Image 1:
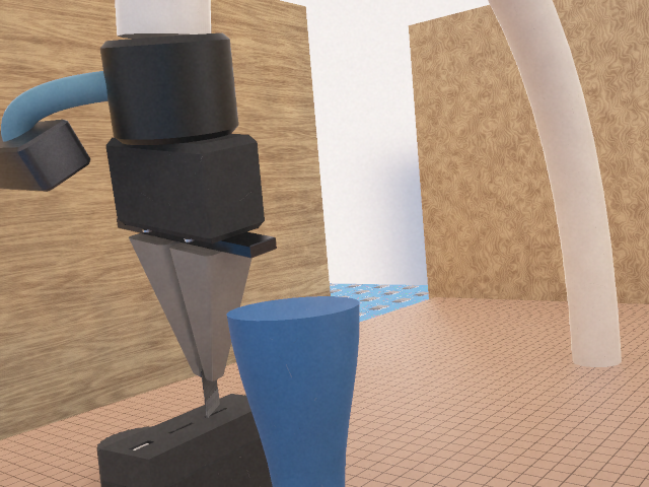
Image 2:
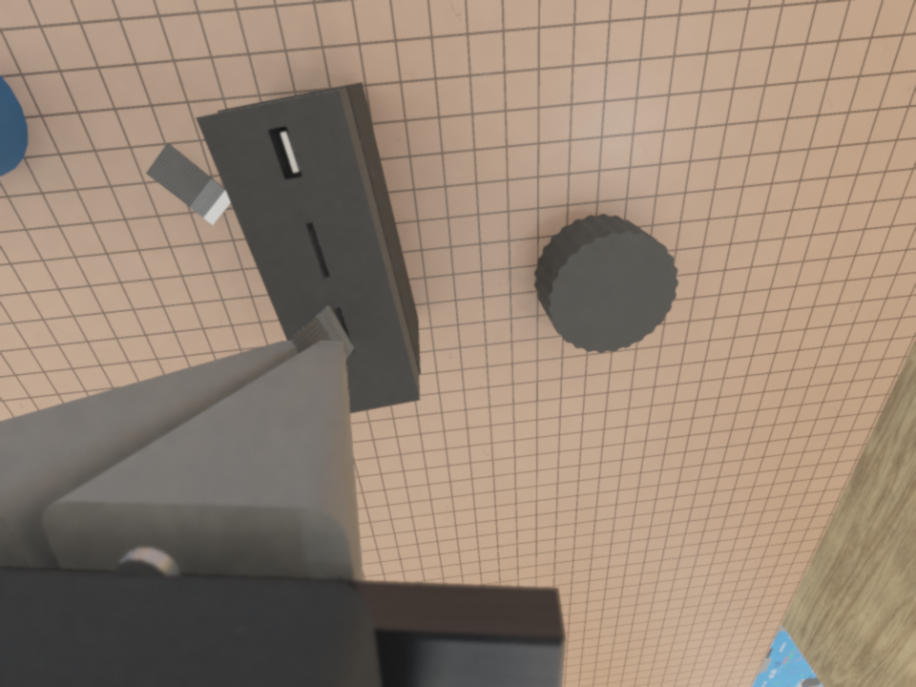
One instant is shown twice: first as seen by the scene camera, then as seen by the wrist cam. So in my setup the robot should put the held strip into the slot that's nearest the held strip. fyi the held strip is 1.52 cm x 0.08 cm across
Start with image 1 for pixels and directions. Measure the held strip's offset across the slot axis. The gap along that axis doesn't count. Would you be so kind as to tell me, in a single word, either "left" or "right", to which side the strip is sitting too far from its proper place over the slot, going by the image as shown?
left
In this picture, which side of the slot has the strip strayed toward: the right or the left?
It has strayed toward the left.
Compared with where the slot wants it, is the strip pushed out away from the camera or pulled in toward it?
Pulled in
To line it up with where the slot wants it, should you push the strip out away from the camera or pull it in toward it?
Push out
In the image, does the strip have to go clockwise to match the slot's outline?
Yes.
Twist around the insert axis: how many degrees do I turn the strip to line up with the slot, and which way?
16.1°, clockwise
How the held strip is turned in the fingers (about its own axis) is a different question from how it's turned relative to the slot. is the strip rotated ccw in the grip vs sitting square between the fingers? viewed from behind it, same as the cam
yes
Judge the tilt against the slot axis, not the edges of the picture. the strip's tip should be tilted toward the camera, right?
yes
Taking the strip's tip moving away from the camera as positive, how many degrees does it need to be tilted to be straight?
-12.5°
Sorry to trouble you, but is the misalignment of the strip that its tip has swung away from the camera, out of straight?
Yes
